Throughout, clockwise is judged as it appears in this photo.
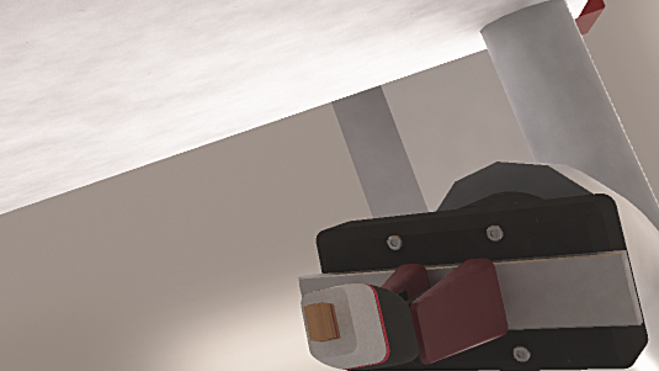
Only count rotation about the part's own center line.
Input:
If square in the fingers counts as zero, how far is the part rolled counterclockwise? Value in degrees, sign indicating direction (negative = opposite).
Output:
+8
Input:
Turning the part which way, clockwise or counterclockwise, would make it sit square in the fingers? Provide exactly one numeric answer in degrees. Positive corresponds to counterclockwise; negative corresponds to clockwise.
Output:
-8
